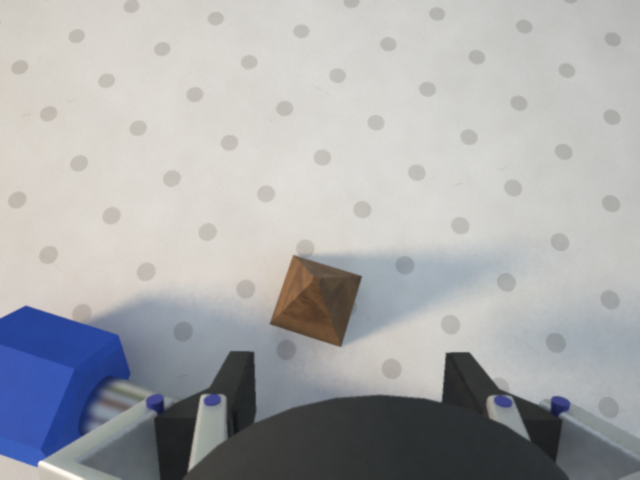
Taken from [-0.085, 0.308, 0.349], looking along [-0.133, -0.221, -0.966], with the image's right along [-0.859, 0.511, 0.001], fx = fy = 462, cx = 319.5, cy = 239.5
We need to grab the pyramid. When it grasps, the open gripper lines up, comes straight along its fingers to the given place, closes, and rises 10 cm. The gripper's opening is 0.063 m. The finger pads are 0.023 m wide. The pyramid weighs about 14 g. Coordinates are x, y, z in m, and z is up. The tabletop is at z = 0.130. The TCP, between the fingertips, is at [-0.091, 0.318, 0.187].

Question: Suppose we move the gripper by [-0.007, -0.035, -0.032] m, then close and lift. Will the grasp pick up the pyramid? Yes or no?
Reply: Yes

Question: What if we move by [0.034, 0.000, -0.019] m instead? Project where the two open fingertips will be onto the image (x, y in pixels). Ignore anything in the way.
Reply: [180, 429] and [352, 430]

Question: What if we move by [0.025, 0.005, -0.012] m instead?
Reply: [204, 432] and [384, 433]

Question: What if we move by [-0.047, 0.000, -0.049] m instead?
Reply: [361, 322] and [500, 322]

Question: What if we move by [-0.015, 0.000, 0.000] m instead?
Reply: [293, 358] and [478, 359]

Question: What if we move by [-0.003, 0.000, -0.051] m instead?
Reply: [277, 373] and [419, 374]

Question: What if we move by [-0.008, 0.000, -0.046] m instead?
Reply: [285, 367] and [430, 368]
